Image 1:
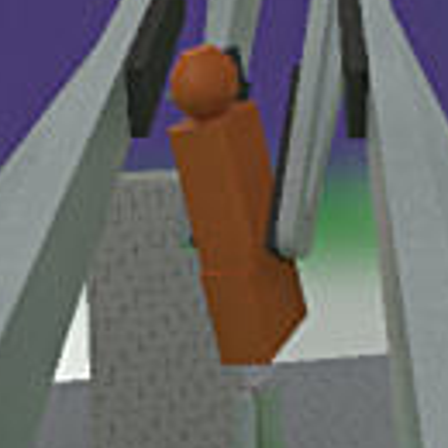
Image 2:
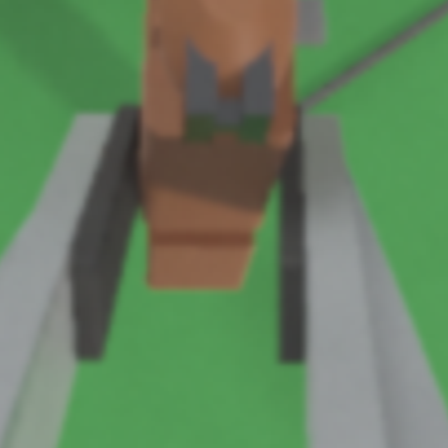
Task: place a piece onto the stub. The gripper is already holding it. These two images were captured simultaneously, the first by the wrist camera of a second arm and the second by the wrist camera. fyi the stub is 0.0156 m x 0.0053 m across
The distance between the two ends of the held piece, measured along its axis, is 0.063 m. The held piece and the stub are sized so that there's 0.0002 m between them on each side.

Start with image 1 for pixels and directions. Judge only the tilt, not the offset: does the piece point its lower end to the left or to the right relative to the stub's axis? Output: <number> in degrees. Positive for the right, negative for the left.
10.2
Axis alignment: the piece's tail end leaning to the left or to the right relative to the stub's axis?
left
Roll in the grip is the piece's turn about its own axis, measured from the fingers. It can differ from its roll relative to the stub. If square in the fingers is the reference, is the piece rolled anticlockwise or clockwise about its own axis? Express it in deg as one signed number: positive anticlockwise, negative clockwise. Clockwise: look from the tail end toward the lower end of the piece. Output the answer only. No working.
0.8
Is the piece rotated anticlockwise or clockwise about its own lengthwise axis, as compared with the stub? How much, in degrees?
clockwise, 4.3°
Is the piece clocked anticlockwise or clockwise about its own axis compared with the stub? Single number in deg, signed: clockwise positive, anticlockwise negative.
4.3
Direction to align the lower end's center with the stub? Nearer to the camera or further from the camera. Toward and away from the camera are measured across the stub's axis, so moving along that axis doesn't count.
nearer
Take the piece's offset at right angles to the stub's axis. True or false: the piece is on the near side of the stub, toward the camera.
False
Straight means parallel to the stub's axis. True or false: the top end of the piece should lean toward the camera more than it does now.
False
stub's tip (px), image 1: (257, 381)
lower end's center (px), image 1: (266, 339)
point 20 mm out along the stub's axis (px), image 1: (251, 279)
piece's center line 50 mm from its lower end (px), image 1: (211, 109)
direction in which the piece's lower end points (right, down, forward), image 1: [0.23, 0.97, 0.08]
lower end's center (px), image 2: (193, 203)
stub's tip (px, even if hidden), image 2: (189, 150)
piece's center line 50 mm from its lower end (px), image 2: (221, 36)
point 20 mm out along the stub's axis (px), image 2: (186, 140)
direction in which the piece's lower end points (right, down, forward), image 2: [-0.05, 0.35, 0.94]
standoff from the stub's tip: 6.8 mm
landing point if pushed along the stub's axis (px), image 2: (194, 204)
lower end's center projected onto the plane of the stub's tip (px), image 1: (268, 373)
